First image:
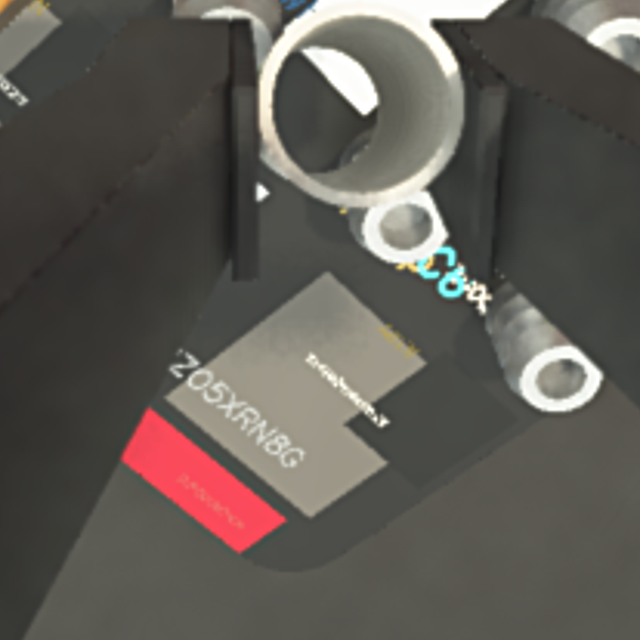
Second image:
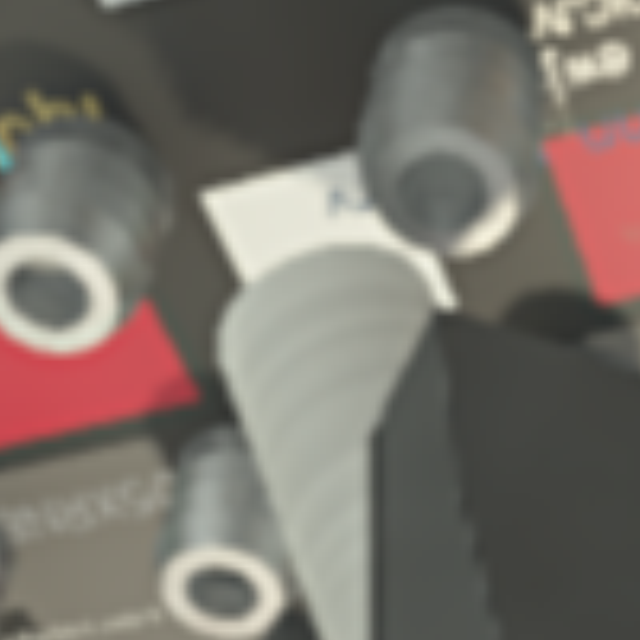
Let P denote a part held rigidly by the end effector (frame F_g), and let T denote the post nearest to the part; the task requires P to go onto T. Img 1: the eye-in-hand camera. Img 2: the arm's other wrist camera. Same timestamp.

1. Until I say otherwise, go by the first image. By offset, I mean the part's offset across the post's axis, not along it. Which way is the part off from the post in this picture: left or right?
right
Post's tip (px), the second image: (443, 193)
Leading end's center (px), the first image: (315, 110)
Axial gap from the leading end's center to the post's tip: 7 mm
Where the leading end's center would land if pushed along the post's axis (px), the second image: (340, 269)
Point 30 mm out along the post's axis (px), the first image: (233, 168)
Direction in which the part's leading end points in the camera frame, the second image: [-0.33, -0.78, 0.53]
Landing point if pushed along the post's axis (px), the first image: (310, 85)
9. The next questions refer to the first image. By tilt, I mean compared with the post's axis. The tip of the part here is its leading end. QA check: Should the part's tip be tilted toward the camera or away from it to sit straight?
The tip should be tilted 26° toward the camera.
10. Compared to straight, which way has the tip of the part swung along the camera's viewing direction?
Away from the camera
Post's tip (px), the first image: (227, 51)
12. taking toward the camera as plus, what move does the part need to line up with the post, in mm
+6 mm
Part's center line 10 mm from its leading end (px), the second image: (366, 420)
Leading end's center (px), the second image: (327, 325)
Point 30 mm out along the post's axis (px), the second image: (399, 443)
